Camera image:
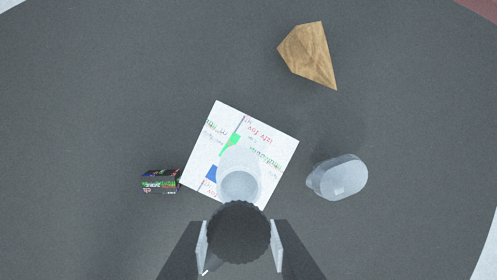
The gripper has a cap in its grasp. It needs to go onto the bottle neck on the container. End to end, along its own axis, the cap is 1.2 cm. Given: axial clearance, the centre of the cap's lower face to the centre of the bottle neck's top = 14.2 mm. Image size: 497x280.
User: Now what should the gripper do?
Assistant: Tilt the cap's rear end 10° to the far side, pivoting on its leading end. Move the cap 1 mm right and 19 mm to the near side. Then push it straight on.
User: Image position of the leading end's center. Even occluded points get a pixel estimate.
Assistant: (238, 228)
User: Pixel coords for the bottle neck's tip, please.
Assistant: (239, 188)
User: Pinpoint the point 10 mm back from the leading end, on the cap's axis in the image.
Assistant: (238, 234)
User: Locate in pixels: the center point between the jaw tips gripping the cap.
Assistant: (238, 230)
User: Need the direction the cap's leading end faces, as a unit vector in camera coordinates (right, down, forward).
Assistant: [-0.06, 0.04, 1.00]
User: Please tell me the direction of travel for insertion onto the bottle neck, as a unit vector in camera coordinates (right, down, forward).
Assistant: [-0.05, -0.14, 0.99]
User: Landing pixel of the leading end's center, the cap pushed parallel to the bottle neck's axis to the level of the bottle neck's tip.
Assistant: (238, 217)
